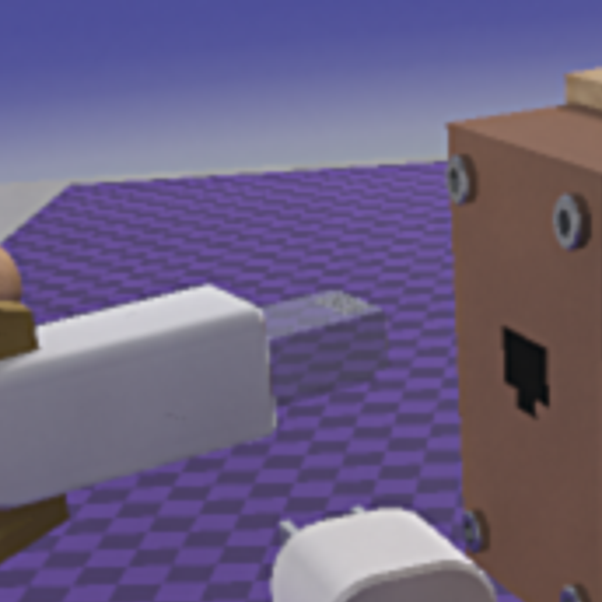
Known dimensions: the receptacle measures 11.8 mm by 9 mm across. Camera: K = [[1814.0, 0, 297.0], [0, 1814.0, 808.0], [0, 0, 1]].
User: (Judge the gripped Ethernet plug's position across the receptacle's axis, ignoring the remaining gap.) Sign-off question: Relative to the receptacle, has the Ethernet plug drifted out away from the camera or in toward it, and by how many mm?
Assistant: Out away from the camera, 2 mm

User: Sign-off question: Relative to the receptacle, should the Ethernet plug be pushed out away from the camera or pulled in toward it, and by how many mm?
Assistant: In toward the camera, 2 mm

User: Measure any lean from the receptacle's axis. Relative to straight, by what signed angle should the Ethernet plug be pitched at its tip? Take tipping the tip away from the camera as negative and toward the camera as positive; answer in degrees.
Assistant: +7°

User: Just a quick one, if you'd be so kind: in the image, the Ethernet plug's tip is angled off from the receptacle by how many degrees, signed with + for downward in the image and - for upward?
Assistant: -4°

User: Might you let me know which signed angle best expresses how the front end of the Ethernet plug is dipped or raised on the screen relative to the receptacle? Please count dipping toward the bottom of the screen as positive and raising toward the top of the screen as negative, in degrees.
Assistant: -4°

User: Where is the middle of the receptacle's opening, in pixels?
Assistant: (525, 365)

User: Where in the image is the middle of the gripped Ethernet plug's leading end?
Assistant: (363, 328)

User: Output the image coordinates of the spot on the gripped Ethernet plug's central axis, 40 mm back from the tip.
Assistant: (30, 414)

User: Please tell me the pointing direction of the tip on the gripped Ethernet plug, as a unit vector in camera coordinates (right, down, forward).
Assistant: [0.88, -0.32, 0.35]

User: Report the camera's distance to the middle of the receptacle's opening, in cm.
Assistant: 21.5 cm

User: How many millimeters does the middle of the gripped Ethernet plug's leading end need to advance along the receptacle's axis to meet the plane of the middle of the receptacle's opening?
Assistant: 18 mm

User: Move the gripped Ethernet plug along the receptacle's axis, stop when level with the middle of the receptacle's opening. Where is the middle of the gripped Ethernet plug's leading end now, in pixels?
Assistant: (506, 301)

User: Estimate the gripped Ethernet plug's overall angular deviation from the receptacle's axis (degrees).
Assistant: 8°
